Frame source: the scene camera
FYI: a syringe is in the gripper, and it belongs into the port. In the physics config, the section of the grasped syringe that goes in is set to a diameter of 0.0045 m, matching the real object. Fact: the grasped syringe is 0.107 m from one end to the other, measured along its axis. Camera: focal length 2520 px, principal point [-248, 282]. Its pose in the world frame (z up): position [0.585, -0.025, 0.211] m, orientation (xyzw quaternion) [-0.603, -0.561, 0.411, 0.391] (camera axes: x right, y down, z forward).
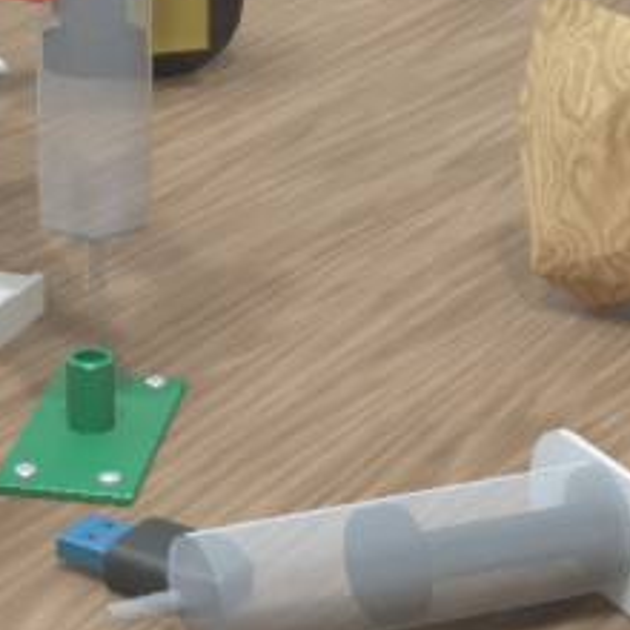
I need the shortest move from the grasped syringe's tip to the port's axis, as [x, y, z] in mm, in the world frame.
[5.1, -2.2, 0.0]
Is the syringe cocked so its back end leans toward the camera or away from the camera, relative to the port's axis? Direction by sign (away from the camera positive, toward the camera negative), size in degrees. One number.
0
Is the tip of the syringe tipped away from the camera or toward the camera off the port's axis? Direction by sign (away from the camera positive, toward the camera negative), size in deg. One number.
0
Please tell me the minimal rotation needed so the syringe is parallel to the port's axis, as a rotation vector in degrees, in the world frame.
[0, 0, 0]
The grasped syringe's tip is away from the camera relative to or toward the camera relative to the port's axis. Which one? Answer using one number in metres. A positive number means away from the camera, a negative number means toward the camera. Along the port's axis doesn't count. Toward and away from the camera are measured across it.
0.005
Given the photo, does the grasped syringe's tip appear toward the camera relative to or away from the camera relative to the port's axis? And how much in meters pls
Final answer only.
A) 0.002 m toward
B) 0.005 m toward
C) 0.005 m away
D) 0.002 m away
C
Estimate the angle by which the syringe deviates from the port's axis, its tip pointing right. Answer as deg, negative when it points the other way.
0
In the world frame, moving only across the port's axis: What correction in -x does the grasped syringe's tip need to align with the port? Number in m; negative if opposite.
-0.005
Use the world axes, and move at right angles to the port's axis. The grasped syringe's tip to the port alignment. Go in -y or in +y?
-y
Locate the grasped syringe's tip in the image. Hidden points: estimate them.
[96, 291]
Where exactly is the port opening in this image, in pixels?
[90, 356]
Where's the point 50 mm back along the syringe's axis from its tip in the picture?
[93, 50]
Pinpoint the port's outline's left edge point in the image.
[72, 356]
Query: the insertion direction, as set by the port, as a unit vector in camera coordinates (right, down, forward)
[0.06, 0.93, 0.36]
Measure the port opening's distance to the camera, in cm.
50.9 cm
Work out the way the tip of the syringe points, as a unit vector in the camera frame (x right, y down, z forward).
[0.06, 0.93, 0.36]
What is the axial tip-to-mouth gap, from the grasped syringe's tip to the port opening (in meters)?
0.012 m
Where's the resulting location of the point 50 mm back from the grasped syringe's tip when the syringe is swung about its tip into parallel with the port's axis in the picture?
[93, 50]
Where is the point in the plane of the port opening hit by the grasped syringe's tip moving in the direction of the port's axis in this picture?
[96, 345]
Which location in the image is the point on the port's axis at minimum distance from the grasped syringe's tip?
[89, 301]
